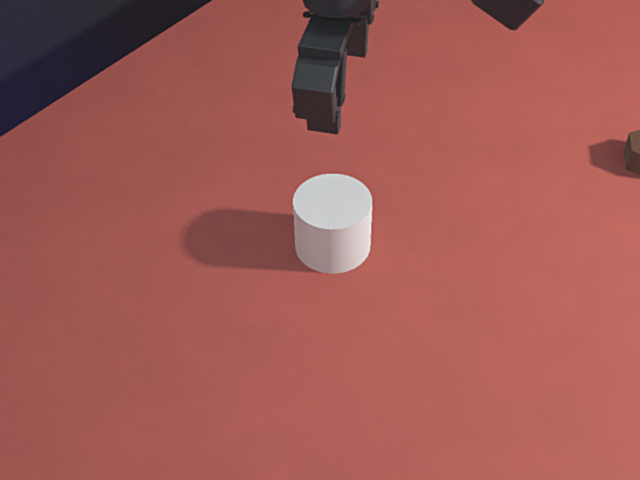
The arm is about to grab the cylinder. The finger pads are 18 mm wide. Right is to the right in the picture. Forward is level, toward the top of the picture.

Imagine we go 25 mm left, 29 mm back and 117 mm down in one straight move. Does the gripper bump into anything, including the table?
Yes
